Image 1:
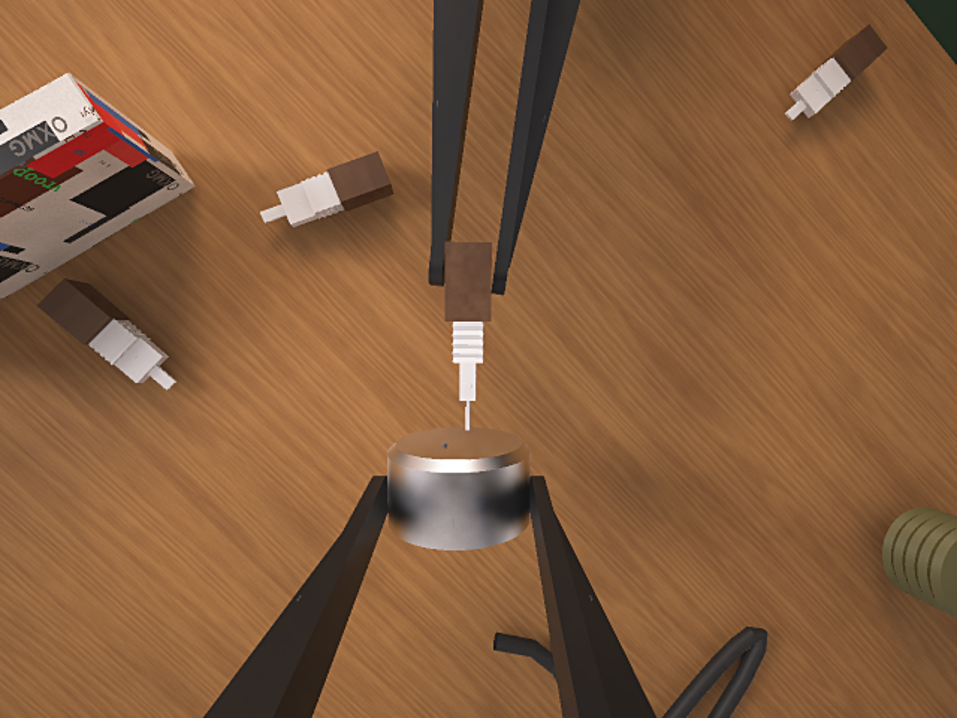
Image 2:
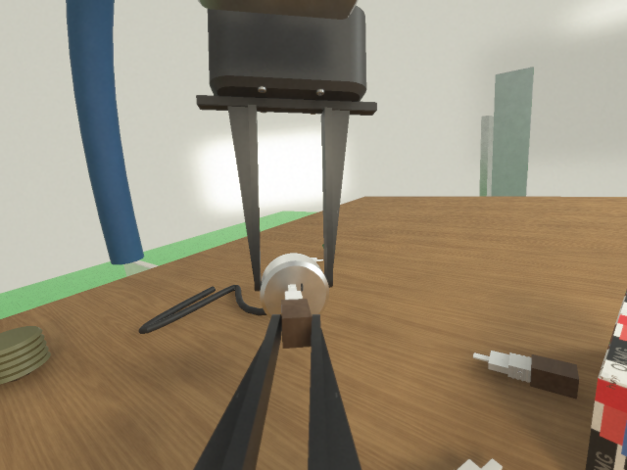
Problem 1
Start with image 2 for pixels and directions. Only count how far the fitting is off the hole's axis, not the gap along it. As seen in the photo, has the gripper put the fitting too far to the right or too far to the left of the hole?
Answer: It has put it too far to the left.

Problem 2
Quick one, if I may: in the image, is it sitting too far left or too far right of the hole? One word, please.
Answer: left

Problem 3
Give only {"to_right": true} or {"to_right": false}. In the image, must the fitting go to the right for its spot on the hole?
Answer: {"to_right": true}

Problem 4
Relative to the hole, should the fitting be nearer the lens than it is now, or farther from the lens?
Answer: Farther

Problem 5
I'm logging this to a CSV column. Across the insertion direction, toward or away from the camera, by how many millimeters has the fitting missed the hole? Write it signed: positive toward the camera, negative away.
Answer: 1.5
